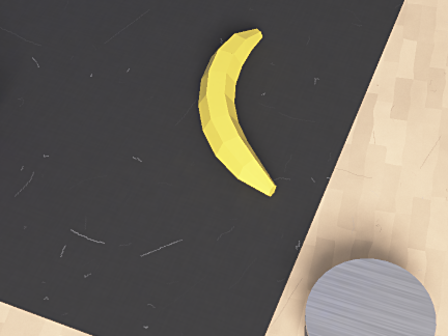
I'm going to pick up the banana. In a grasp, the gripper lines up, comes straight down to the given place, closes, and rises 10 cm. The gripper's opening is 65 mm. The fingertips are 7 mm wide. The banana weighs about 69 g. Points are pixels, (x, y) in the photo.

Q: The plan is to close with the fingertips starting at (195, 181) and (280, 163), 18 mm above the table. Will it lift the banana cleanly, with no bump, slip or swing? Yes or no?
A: No
